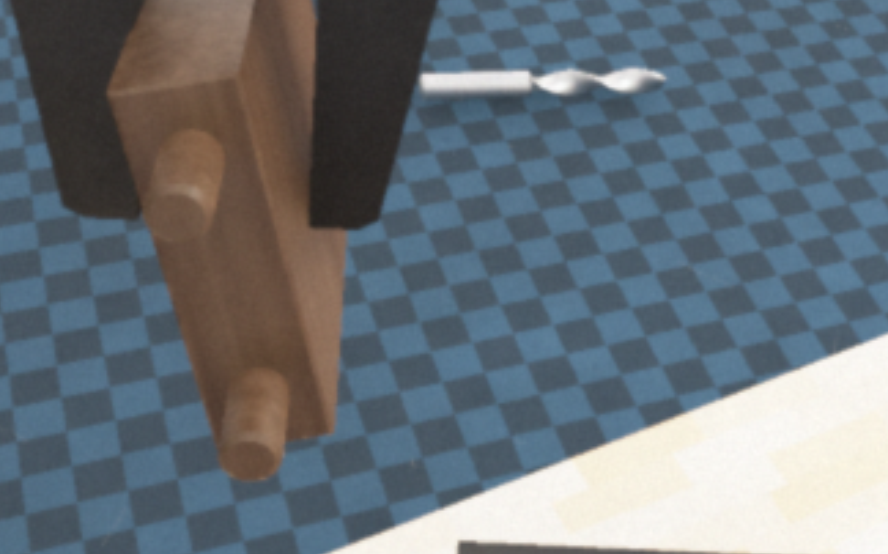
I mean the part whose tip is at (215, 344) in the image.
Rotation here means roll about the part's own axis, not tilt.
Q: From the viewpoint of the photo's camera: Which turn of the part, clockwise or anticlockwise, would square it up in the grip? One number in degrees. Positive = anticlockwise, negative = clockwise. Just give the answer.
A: -14.2

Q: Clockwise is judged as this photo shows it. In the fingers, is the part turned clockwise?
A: no
